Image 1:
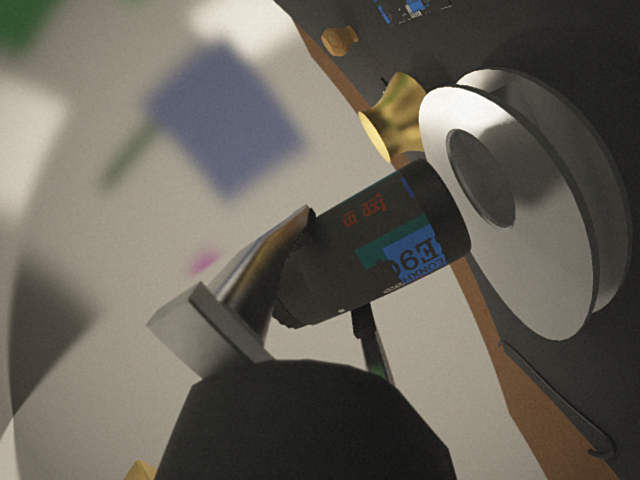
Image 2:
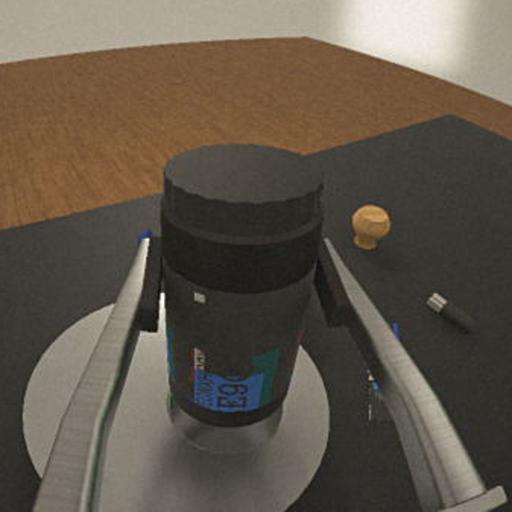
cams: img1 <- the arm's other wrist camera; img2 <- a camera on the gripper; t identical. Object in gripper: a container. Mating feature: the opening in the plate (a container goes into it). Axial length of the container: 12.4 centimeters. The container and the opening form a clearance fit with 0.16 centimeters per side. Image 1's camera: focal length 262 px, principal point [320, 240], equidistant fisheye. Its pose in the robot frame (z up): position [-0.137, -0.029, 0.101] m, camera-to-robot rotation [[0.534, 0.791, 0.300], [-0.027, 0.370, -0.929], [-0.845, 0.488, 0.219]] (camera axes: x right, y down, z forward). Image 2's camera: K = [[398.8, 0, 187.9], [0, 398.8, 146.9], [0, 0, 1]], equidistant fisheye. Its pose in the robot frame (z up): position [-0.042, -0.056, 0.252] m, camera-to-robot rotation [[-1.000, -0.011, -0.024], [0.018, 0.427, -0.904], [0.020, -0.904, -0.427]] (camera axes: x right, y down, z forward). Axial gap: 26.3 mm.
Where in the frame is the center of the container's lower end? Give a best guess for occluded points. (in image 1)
[447, 204]

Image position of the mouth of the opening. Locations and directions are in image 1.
[478, 181]

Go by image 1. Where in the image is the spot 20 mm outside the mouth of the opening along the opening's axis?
[453, 196]

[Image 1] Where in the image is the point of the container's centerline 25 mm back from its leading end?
[411, 223]

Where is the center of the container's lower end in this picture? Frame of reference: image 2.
[229, 381]

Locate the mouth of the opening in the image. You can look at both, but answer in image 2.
[227, 400]

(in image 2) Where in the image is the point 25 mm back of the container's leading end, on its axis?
[231, 351]

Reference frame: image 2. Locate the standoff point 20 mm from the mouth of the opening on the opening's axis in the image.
[230, 384]

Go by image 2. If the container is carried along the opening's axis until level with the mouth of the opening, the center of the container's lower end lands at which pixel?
[224, 403]

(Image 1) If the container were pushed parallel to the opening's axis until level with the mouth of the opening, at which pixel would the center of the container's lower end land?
[480, 184]

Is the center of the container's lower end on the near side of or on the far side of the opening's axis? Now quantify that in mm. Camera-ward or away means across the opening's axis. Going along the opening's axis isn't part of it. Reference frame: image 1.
1 mm to the near side

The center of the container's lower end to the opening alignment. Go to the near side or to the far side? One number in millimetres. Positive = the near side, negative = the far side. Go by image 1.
-1

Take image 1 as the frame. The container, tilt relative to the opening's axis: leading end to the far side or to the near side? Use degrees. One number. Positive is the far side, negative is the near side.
-7

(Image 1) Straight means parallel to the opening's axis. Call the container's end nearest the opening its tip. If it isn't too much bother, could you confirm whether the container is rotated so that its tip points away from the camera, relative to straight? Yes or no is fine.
No

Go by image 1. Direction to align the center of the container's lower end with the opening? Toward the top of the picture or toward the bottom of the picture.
Up

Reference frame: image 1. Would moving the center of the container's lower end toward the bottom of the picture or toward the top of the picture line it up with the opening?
Up

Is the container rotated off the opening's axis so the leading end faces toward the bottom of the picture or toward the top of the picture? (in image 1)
Down
